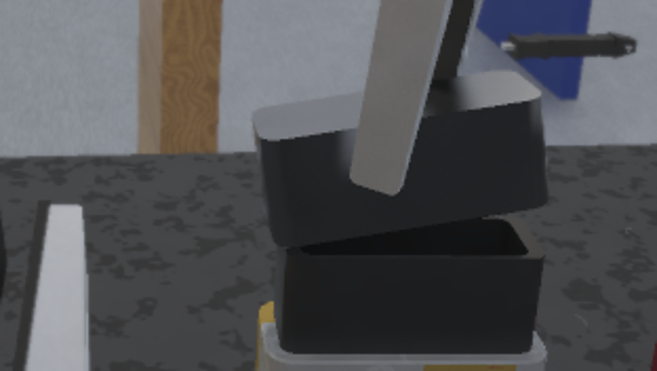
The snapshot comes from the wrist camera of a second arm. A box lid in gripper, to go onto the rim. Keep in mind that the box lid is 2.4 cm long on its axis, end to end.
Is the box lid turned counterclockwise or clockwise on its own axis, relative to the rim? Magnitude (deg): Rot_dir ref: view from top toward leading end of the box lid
1° counterclockwise
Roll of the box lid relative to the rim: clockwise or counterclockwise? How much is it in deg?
1° counterclockwise
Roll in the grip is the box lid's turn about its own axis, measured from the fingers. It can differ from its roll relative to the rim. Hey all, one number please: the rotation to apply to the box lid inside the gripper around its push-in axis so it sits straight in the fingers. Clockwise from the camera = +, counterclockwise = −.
28°
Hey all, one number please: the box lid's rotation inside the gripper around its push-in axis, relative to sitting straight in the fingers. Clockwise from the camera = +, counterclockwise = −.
-28°
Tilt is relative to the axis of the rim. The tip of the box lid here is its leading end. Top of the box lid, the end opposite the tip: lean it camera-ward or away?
Camera-ward
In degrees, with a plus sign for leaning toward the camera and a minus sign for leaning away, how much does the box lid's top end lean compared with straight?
-2°
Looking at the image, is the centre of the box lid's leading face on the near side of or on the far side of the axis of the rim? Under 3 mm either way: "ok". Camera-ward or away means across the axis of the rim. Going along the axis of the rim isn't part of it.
ok
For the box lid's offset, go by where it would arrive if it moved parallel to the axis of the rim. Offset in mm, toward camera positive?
-2.1 mm
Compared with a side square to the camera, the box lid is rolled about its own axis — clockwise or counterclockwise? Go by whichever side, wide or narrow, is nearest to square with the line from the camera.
Counterclockwise
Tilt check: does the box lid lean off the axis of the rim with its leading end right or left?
Right
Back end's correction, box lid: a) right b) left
a
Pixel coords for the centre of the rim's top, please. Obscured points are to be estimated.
(408, 236)
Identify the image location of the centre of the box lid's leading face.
(403, 207)
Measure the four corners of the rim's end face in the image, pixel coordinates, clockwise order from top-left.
(276, 214), (520, 216), (549, 258), (286, 257)
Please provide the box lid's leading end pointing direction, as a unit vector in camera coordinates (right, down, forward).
[0.14, 0.95, 0.28]
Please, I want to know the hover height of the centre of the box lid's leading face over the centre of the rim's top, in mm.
5.6
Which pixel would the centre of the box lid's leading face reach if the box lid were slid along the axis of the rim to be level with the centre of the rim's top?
(400, 231)
